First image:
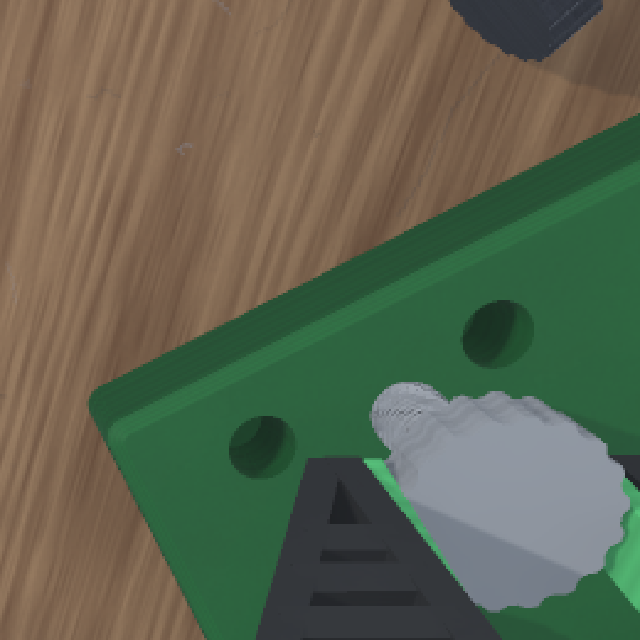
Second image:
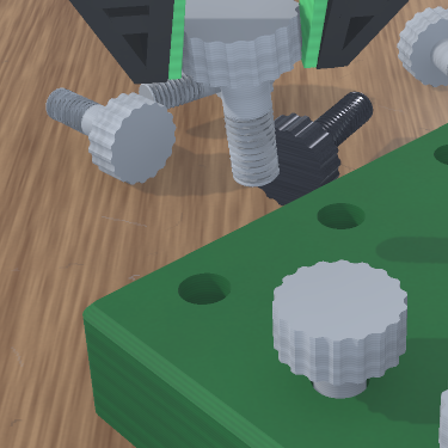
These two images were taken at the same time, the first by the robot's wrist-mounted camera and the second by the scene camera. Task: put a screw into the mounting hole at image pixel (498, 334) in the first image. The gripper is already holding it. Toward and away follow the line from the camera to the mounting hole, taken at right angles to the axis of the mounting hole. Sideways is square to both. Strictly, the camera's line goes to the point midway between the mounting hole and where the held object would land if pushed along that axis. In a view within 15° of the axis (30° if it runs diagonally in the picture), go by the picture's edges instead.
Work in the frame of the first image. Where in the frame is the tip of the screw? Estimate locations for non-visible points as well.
[405, 412]
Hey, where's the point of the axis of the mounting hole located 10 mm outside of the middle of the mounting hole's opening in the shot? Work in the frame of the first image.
[540, 349]
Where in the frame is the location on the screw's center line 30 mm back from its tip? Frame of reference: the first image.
[509, 515]
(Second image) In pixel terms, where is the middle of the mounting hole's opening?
[341, 215]
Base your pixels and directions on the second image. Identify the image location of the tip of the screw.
[256, 173]
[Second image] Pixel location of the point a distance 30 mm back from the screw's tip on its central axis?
[236, 14]
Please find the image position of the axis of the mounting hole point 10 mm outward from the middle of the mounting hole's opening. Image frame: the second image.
[341, 167]
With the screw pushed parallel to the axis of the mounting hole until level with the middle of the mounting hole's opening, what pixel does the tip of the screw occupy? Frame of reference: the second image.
[259, 249]
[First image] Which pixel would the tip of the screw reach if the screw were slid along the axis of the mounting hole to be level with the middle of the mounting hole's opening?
[356, 384]
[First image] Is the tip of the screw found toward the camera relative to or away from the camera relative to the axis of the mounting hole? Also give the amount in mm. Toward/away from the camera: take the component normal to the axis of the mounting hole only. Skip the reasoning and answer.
Toward, 13 mm
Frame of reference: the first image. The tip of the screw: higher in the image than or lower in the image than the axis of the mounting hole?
Lower
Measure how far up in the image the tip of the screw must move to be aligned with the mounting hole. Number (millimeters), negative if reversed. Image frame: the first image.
13
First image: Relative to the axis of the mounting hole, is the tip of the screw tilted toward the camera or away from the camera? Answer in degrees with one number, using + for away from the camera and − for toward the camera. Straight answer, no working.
3
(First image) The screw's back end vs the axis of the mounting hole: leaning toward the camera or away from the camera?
Toward
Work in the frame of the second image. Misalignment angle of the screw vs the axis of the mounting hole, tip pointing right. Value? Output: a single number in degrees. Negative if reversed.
4
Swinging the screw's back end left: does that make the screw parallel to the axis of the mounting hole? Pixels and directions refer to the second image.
No
